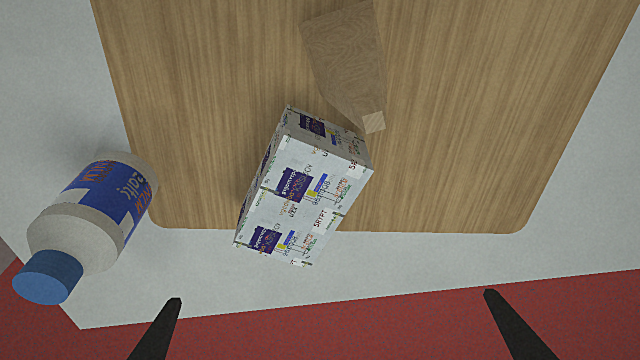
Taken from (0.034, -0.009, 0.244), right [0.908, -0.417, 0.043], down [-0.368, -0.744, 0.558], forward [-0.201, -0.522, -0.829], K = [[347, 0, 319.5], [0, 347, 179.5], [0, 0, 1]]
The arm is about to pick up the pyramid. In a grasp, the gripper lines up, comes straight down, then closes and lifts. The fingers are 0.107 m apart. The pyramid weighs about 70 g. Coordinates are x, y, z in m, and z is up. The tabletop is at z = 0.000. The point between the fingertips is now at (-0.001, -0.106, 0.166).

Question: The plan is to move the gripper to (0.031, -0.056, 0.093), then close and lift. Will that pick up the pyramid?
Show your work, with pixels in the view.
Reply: Open fingertips: (218, 67) and (464, 67)
Their height above the table: 0.093 m
Way in: clear.
Between the pads: nothing. They close 0.002 m to the side of it.
Answer: No
